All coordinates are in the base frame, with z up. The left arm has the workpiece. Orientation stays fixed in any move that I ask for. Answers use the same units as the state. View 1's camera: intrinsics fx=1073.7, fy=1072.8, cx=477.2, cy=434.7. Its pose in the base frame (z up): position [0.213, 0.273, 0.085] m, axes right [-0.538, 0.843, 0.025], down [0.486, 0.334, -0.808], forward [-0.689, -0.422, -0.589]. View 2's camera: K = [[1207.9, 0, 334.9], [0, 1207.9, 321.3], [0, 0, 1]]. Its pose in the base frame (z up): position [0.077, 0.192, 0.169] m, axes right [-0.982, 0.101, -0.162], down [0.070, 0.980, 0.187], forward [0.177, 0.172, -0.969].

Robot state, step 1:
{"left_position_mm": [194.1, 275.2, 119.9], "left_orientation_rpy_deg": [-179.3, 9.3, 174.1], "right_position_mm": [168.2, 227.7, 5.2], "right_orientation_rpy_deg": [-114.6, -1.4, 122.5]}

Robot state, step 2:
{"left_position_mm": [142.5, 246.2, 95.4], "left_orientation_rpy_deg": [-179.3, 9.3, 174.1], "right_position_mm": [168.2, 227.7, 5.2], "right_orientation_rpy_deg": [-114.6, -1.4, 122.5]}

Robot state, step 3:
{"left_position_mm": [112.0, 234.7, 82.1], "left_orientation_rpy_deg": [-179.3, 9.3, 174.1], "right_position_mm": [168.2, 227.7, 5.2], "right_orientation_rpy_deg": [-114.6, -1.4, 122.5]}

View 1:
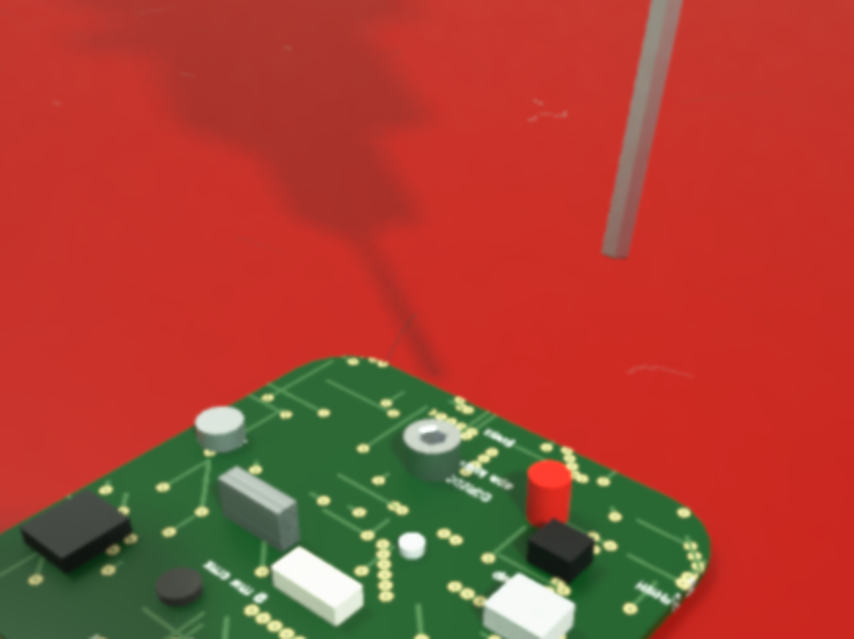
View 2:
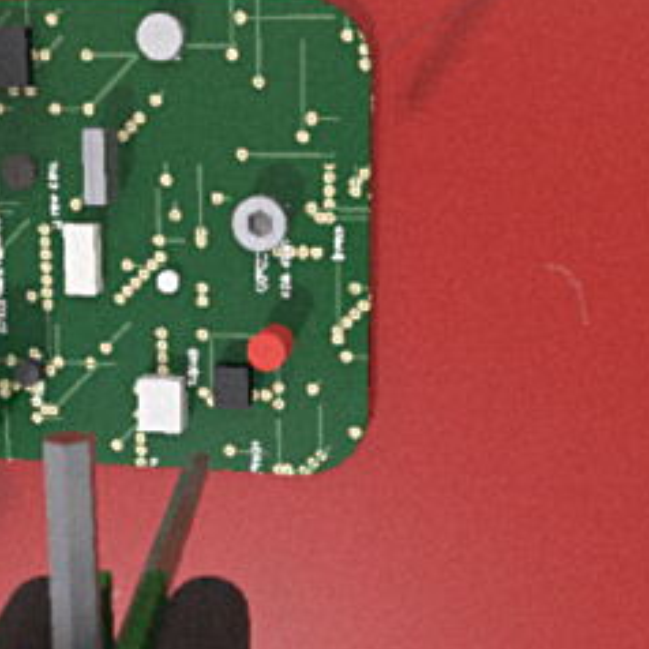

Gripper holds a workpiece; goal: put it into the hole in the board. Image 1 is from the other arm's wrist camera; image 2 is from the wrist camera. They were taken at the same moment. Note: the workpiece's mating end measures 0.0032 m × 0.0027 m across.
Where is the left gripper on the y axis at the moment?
234.7
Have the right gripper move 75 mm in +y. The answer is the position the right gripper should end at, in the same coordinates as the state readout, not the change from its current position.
[168.2, 302.7, 5.2]
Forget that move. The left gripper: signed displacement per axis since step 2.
[-30.5, -11.5, -13.3]
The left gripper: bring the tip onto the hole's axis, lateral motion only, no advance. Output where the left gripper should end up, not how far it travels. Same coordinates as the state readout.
[109.8, 210.3, 82.1]
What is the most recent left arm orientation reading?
[-179.3, 9.3, 174.1]
